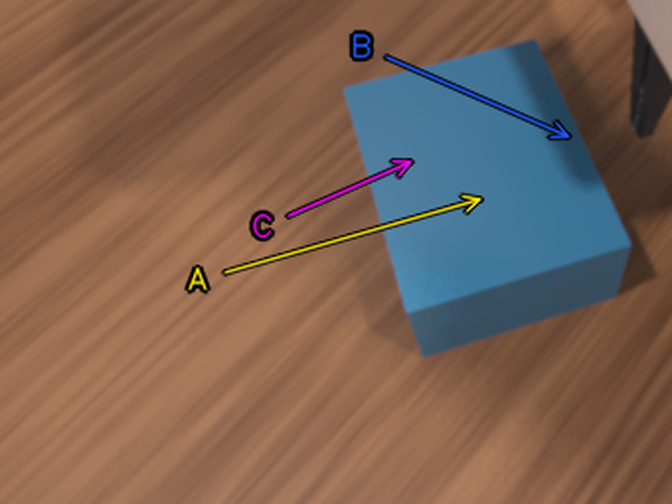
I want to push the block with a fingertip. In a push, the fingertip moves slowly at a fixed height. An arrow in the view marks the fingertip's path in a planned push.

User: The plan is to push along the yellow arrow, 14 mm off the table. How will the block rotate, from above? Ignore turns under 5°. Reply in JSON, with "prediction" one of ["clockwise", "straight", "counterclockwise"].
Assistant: {"prediction": "straight"}
